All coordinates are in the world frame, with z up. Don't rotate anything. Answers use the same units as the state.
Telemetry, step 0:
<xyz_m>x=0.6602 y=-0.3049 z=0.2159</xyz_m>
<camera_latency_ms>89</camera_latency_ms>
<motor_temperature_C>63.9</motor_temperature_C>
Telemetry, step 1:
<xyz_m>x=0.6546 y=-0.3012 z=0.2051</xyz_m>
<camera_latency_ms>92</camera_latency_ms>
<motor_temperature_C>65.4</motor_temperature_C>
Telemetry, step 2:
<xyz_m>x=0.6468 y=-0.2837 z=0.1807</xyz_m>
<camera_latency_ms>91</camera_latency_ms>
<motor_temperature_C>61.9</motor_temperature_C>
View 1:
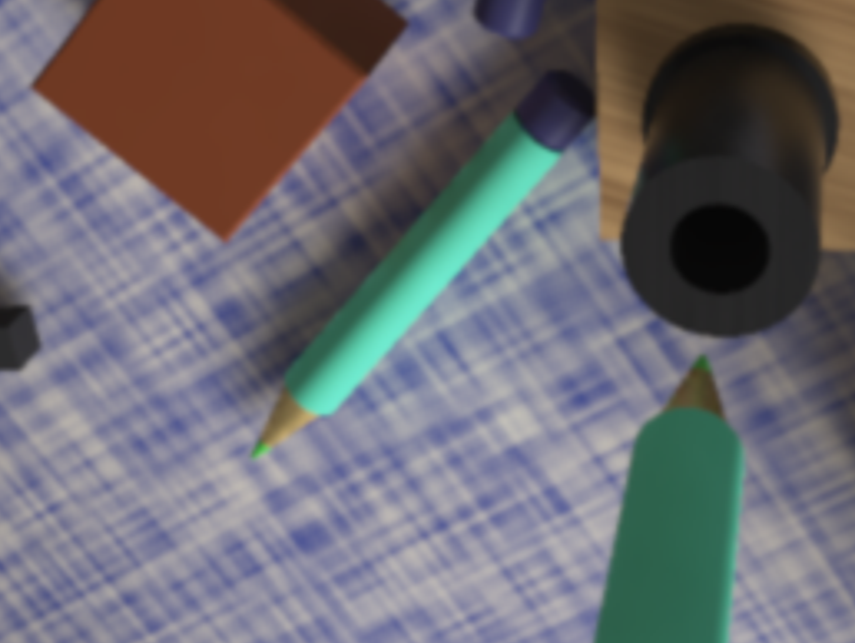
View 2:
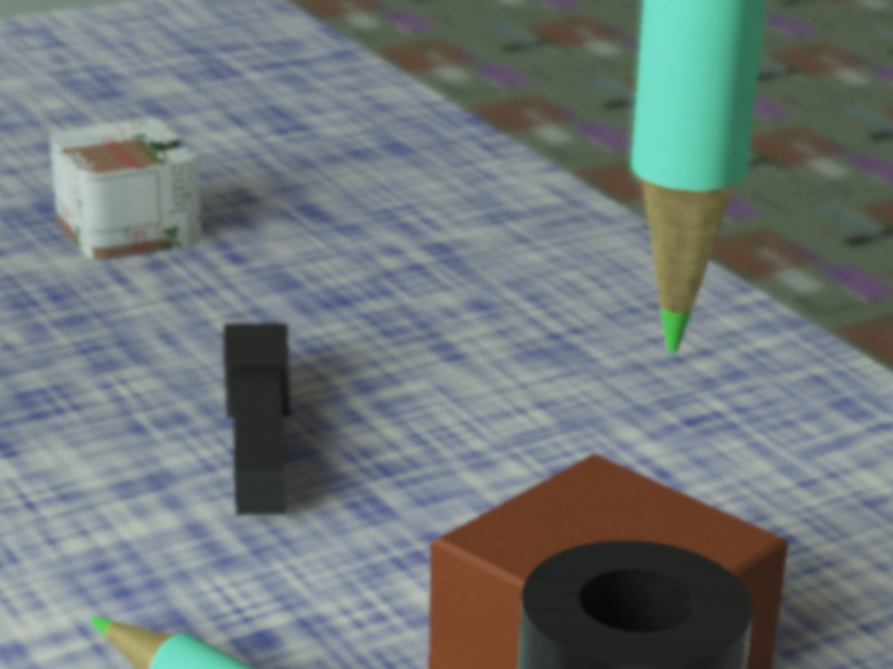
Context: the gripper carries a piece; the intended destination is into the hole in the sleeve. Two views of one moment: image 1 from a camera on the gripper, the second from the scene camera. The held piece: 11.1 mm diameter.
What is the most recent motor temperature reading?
61.9 C
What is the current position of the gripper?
x=0.6468 y=-0.2837 z=0.1807
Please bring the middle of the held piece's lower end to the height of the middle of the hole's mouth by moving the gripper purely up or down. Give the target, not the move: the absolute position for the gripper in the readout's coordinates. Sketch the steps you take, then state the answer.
Now at x=0.6468 y=-0.2837 z=0.1807
Move by x=0.0000 y=0.0000 z=-0.0305
x: 0.6468 + 0.0000 = 0.6468
y: -0.2837 + 0.0000 = -0.2837
z: 0.1807 - 0.0305 = 0.1502
So: x=0.6468 y=-0.2837 z=0.1502
